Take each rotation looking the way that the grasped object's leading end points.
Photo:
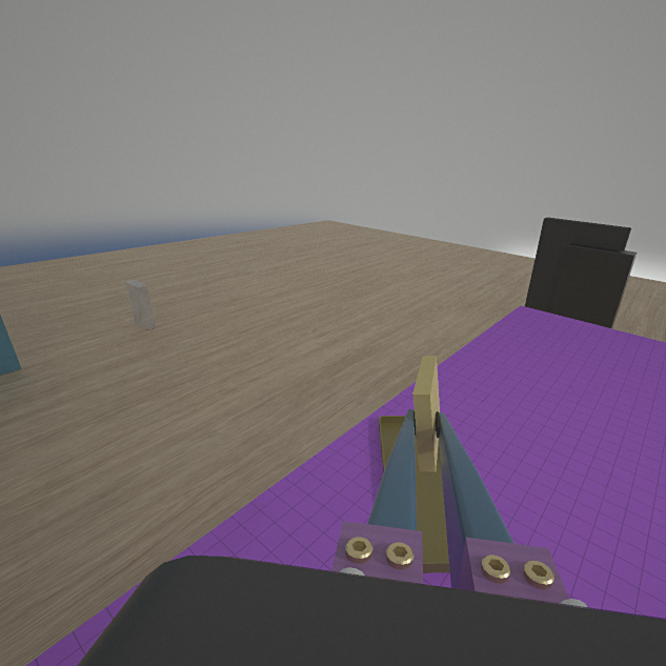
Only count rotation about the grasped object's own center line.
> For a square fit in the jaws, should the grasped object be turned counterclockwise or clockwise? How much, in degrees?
clockwise, 10°

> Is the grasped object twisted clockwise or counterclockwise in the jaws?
counterclockwise
